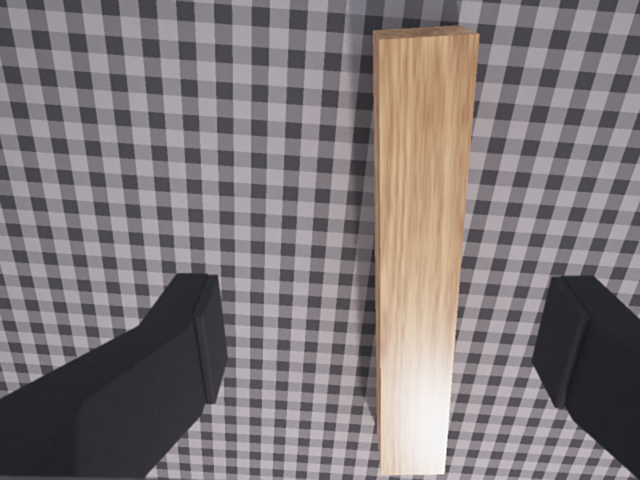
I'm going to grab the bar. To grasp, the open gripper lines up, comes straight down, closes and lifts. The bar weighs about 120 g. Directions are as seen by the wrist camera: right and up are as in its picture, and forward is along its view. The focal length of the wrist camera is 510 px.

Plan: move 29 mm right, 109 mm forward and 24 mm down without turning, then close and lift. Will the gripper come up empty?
Yes

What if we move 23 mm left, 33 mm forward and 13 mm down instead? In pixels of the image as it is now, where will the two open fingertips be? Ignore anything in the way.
(164, 344) and (404, 347)

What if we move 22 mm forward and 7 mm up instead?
(240, 276) and (502, 277)

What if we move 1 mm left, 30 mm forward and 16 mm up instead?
(241, 239) and (487, 240)

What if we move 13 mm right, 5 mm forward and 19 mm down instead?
(288, 399) and (590, 402)

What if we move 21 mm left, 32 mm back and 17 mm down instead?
(42, 463) and (491, 470)

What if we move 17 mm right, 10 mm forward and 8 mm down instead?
(306, 345) and (596, 347)
